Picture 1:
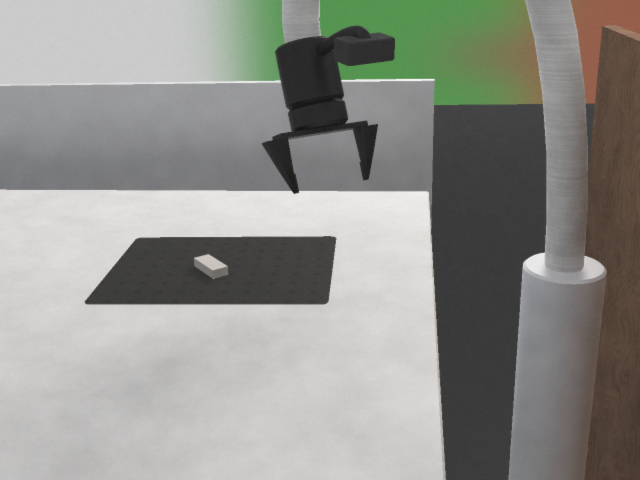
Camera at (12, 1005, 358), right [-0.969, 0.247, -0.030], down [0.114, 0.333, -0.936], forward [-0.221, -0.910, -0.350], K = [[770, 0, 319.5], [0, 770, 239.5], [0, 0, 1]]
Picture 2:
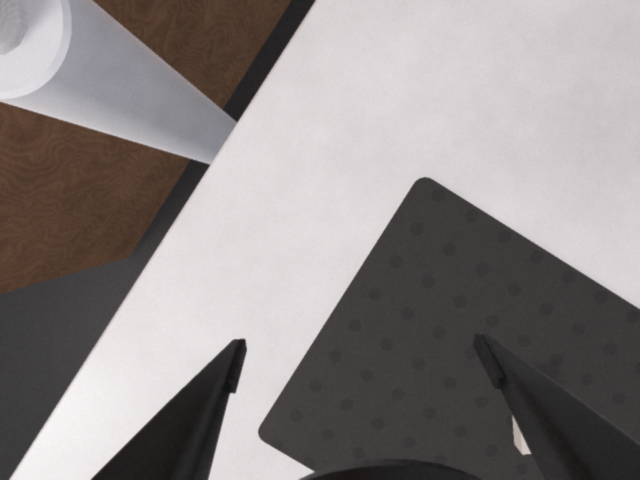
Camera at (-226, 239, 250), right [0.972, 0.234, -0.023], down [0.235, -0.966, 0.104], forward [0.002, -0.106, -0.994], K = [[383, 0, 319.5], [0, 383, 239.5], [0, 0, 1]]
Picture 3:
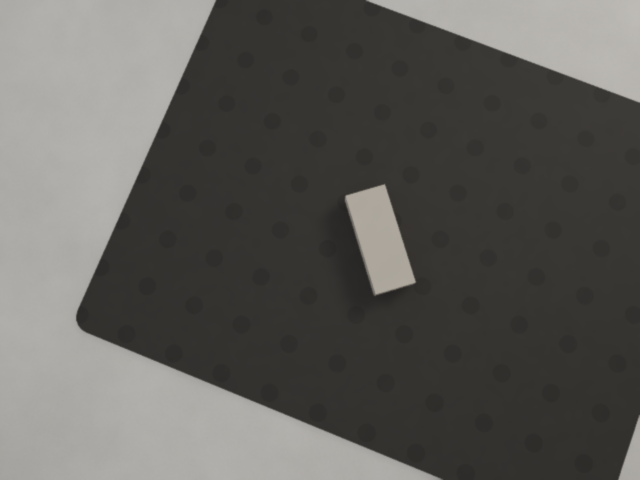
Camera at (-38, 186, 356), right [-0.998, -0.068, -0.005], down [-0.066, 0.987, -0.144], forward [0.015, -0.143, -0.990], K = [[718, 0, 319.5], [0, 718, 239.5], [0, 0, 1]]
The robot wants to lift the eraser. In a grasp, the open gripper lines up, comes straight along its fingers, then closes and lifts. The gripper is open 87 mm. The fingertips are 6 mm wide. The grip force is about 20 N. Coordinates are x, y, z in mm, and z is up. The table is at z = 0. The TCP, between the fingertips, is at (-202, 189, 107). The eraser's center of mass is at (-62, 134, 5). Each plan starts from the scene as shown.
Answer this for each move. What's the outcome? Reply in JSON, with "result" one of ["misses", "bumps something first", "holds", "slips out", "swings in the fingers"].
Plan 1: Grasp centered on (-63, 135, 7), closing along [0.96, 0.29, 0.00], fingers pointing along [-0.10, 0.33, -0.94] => {"result": "holds"}
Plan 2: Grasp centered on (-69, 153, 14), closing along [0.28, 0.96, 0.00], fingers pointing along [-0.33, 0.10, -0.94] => {"result": "misses"}
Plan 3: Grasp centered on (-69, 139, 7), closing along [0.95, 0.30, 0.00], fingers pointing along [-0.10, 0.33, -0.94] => {"result": "holds"}
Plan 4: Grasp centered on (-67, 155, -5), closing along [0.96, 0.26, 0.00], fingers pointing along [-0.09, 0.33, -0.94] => {"result": "bumps something first"}
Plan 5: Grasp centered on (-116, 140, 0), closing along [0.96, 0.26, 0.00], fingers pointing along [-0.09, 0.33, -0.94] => {"result": "bumps something first"}
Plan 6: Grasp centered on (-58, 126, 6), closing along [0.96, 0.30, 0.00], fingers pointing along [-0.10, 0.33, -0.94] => {"result": "holds"}
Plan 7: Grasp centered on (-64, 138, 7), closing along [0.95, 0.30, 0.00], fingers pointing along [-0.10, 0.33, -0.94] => {"result": "holds"}
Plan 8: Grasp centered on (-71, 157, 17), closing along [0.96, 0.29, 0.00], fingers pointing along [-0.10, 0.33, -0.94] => {"result": "misses"}
